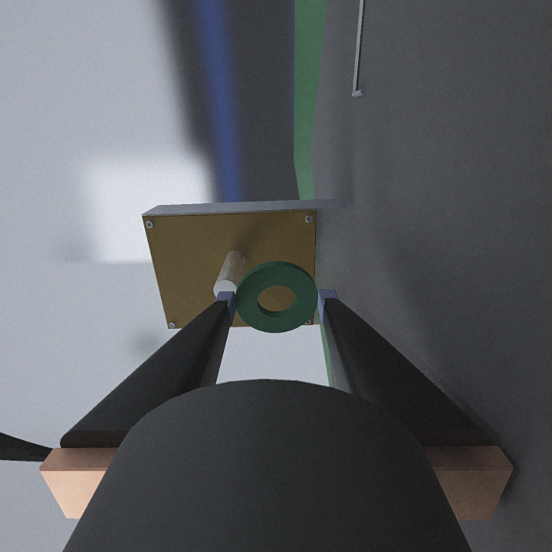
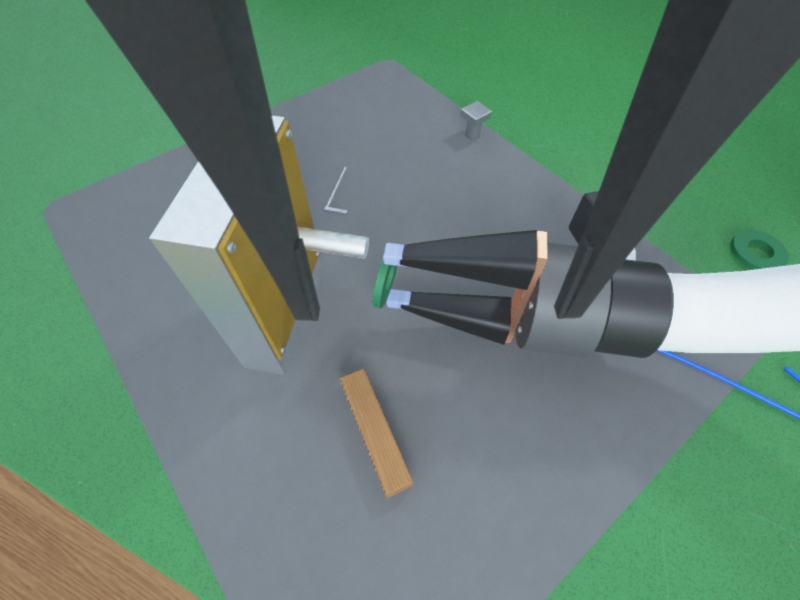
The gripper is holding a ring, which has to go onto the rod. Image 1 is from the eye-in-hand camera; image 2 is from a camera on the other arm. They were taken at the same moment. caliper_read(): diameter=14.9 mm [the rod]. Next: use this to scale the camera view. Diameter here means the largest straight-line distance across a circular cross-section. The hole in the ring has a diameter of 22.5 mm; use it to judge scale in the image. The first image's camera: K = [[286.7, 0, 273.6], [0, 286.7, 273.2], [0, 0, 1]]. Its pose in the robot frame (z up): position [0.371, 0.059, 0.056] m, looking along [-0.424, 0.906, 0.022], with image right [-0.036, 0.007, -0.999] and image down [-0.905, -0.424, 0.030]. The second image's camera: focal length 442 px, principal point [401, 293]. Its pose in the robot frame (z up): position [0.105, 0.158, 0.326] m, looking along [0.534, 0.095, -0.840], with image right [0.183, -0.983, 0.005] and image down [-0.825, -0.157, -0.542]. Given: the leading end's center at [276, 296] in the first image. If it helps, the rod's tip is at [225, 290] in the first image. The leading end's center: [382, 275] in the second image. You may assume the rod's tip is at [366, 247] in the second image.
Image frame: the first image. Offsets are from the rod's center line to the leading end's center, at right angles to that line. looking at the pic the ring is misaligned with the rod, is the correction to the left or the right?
to the left
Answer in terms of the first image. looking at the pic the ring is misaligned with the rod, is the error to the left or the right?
to the right
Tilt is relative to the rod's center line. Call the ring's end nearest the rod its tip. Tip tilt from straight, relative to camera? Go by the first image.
5° toward the camera.
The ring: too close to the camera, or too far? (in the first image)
Too close
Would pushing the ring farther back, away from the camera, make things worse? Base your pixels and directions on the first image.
No
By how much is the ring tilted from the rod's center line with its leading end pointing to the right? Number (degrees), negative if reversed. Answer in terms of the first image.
-5
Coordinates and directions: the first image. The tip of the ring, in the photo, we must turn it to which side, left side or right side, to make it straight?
right
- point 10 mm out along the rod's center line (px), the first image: [222, 298]
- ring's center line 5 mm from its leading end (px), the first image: [276, 301]
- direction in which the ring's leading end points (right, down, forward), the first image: [-0.05, -0.52, 0.85]
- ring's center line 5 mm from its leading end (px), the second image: [389, 277]
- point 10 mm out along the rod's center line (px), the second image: [380, 250]
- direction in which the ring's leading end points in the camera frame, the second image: [-0.96, -0.28, 0.11]
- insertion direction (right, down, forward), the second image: [-0.98, -0.16, 0.09]
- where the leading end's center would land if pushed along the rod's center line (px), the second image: [369, 273]
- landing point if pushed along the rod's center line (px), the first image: [276, 288]
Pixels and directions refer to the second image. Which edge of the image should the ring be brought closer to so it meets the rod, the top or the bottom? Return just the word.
top
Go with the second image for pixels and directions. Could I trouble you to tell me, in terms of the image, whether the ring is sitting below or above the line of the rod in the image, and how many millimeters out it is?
Below, 18 mm
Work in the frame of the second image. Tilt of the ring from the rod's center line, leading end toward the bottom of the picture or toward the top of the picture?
up
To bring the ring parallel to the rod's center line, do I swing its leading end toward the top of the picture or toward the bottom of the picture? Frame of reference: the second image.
down
